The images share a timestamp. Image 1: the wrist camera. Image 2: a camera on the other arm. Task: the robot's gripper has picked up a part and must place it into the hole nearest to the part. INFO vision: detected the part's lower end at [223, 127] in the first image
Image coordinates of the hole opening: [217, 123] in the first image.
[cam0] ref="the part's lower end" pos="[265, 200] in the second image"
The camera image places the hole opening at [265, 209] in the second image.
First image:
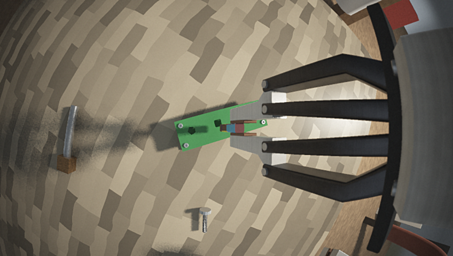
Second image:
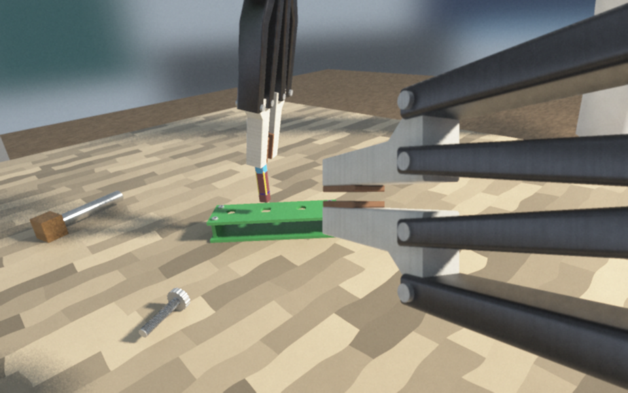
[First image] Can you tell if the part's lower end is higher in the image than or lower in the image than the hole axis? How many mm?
Lower, 5.3 mm
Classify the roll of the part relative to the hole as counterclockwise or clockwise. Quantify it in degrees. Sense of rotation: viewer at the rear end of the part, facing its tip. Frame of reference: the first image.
Hard to tell from this view: somewhere between 43° clockwise and 9° clockwise. A closer look or another angle would help.
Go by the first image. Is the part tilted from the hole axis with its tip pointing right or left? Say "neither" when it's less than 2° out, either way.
neither
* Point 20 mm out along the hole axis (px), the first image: [222, 122]
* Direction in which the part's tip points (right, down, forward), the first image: [-0.28, 0.00, 0.96]
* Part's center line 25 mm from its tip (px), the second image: [261, 171]
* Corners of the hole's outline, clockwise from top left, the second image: [261, 207], [271, 207], [269, 211], [260, 212]
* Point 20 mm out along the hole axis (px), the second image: [263, 187]
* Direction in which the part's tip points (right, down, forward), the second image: [0.07, 0.91, 0.41]
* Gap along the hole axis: 11.2 mm
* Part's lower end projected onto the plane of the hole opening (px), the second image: [266, 212]
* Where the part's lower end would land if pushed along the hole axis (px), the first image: [220, 127]
